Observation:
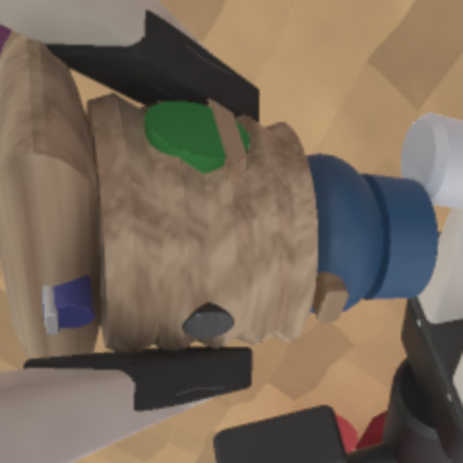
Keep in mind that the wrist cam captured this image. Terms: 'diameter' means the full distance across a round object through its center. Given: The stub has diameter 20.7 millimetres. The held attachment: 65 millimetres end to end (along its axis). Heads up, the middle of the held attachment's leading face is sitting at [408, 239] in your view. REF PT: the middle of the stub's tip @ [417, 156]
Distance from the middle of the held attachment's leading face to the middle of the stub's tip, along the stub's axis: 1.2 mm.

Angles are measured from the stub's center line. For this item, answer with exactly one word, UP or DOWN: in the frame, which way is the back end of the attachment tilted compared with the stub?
DOWN
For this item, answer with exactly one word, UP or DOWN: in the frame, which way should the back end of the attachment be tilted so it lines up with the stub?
UP
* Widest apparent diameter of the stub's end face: 74 px
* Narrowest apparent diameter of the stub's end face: 34 px
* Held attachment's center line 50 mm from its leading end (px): [129, 228]
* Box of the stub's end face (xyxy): [400, 119, 435, 193]
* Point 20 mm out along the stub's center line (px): [326, 138]
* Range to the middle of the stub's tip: 13.0 cm
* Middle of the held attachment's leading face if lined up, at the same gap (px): [412, 155]
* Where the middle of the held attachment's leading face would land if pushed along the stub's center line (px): [413, 239]
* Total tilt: 2 degrees
